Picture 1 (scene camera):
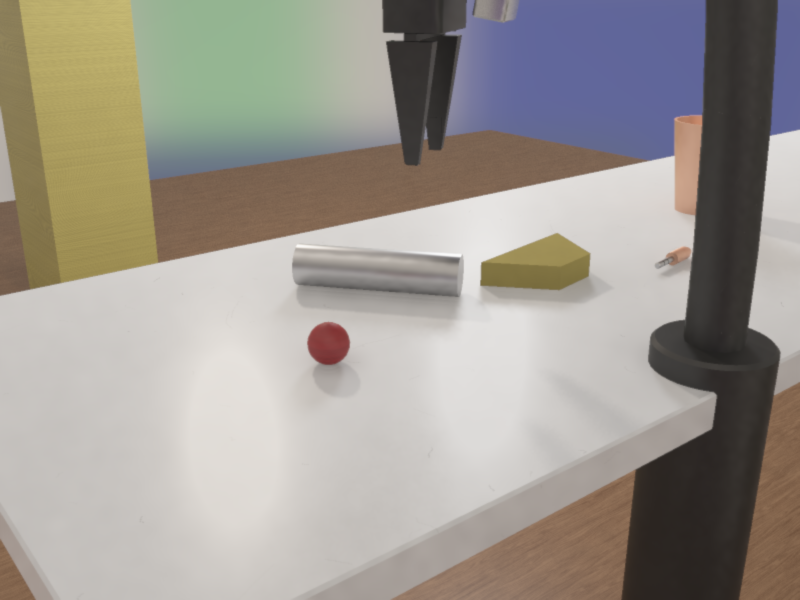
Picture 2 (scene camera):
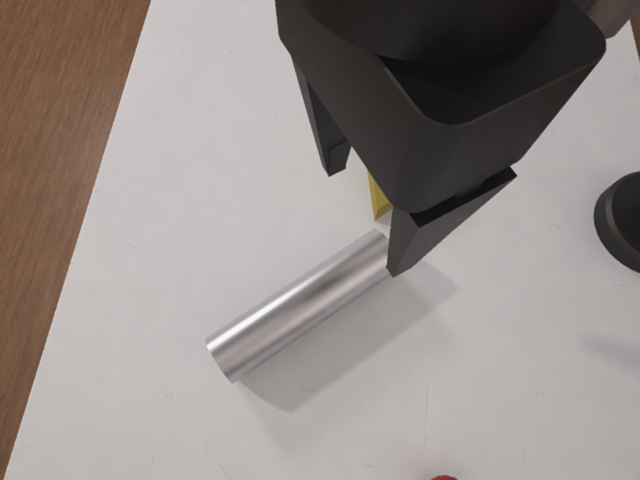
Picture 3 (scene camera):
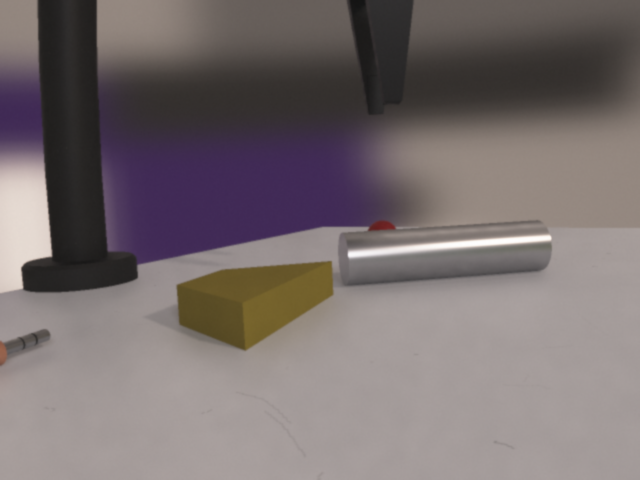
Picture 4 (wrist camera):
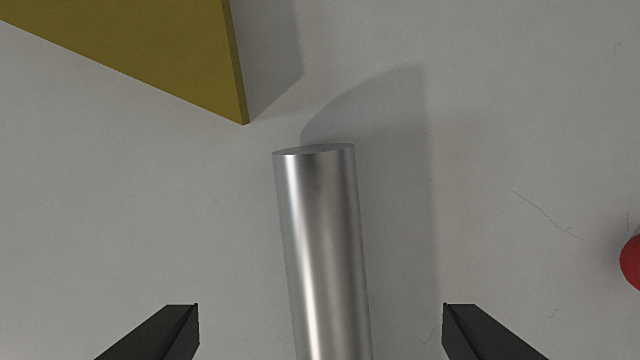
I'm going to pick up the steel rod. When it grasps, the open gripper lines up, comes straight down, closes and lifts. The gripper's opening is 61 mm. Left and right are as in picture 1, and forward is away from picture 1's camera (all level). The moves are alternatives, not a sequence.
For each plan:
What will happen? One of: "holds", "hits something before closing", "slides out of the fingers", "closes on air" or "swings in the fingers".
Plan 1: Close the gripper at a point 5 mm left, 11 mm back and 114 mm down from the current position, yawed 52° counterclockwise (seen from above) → hits something before closing
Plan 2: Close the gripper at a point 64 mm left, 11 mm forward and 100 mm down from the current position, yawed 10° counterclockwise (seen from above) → slides out of the fingers
